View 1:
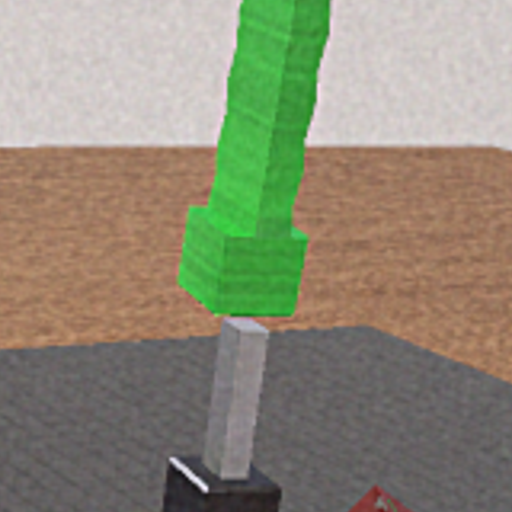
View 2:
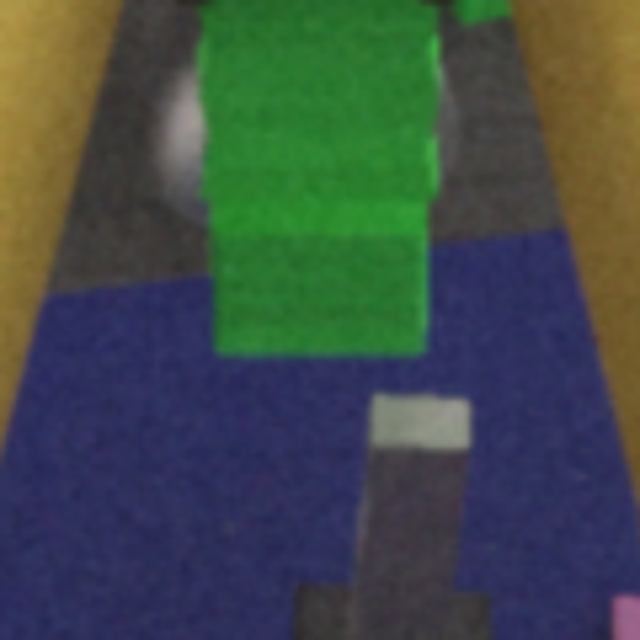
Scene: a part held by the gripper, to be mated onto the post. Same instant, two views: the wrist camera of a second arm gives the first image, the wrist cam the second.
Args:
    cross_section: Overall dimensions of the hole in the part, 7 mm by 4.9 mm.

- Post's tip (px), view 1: (245, 324)
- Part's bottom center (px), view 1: (234, 299)
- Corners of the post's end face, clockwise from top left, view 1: (222, 318), (250, 318), (269, 330), (241, 330)
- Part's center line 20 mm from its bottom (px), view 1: (259, 156)
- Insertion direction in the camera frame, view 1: [-0.08, 0.91, 0.41]
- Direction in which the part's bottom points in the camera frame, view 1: [-0.10, 0.88, 0.46]
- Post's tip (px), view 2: (421, 421)
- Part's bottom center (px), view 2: (319, 294)
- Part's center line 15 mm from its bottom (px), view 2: (319, 127)
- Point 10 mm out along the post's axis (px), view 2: (433, 313)
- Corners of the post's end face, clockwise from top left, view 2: (372, 395), (467, 400), (470, 449), (373, 444)
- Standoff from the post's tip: 5.6 mm
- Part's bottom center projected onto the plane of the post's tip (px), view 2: (314, 353)
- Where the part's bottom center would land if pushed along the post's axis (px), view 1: (229, 338)
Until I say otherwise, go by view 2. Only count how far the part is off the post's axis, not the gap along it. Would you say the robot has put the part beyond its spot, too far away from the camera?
Yes
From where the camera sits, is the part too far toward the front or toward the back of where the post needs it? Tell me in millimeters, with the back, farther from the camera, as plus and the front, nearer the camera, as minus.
+5.3 mm
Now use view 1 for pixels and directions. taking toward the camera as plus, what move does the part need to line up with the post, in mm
-9.3 mm
